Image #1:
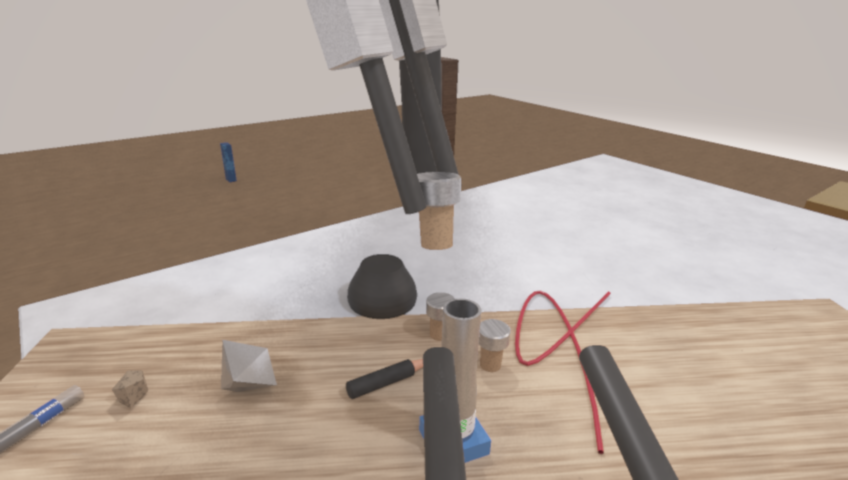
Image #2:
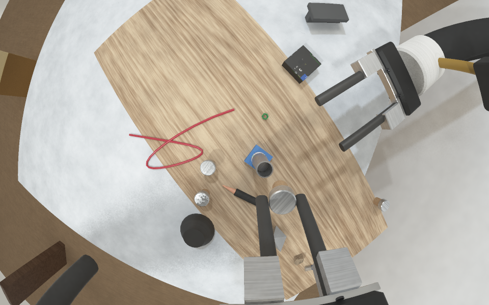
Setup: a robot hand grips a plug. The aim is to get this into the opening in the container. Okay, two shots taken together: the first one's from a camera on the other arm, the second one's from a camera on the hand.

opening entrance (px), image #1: (462, 308)
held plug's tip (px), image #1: (436, 245)
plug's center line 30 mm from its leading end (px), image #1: (435, 185)
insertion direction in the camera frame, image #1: [-0.02, 0.90, 0.44]
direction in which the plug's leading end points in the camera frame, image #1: [0.03, 0.96, 0.29]
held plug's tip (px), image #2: (280, 187)
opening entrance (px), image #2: (264, 169)
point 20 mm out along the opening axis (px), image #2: (266, 173)
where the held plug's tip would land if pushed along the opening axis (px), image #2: (273, 178)
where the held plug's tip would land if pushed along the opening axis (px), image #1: (434, 312)

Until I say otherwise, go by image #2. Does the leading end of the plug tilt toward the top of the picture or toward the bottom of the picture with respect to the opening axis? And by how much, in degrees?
up, 7°

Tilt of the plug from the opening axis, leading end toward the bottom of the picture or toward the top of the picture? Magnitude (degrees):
up, 7°

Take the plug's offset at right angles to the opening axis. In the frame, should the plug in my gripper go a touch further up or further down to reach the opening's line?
up

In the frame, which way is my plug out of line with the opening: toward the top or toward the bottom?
bottom

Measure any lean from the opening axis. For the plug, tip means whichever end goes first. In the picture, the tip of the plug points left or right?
right

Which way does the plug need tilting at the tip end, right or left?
Left

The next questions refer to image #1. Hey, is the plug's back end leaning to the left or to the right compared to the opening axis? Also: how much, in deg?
left, 3°

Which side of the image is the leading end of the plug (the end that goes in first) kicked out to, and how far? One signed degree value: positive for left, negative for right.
-3°

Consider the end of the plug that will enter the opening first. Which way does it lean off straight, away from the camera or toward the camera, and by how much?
Toward the camera, 9°

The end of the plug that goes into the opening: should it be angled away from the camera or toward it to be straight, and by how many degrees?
Away from the camera, 9°
